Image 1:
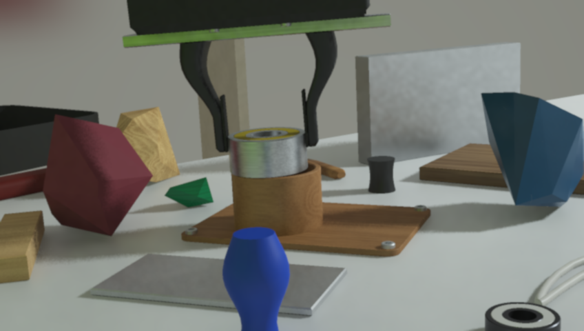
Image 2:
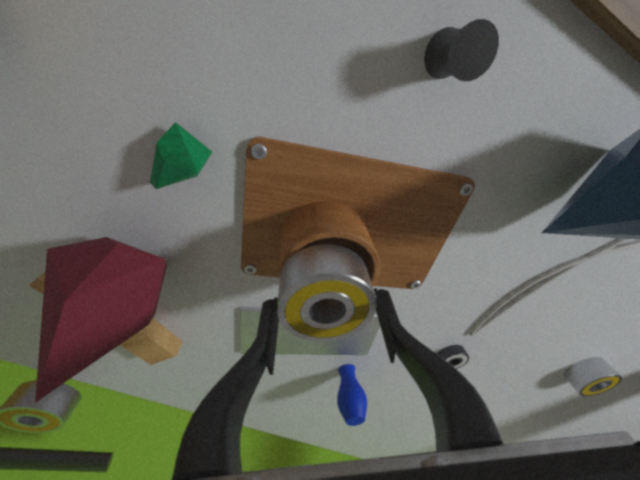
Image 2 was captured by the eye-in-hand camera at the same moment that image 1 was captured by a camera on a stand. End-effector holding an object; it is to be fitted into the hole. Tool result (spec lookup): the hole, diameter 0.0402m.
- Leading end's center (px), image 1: (269, 168)
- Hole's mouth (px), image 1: (275, 168)
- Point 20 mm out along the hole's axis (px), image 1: (273, 130)
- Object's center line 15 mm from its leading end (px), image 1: (267, 139)
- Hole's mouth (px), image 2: (330, 275)
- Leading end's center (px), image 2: (323, 280)
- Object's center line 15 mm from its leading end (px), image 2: (326, 305)
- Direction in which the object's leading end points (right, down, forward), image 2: [-0.09, -0.56, 0.82]
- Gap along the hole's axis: 0.5 mm
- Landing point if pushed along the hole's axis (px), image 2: (323, 279)
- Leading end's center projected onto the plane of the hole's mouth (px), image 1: (269, 169)
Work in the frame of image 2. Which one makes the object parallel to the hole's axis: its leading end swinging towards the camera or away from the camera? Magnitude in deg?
Away, 1°
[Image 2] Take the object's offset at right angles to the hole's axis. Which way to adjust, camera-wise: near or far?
Near.
